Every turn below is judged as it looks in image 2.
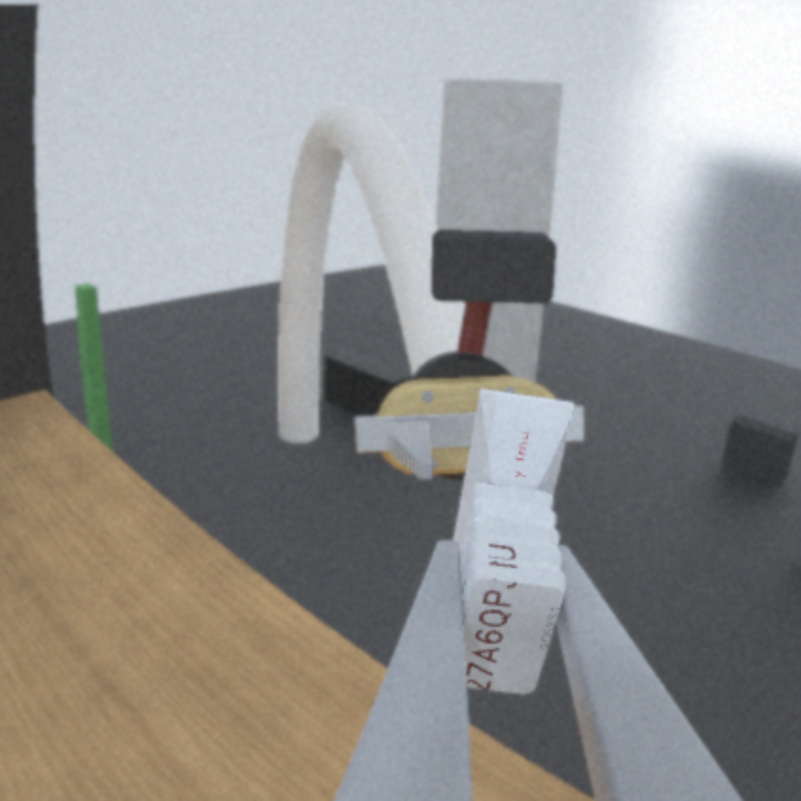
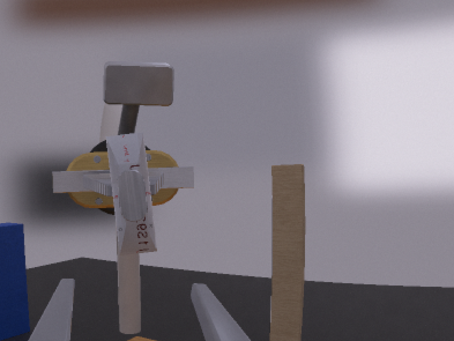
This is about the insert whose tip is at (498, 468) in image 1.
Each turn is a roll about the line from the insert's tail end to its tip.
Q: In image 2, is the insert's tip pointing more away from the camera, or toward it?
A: Toward
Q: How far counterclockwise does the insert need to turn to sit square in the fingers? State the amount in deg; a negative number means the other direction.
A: -5
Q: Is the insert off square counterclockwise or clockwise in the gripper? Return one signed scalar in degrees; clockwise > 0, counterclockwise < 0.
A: -5
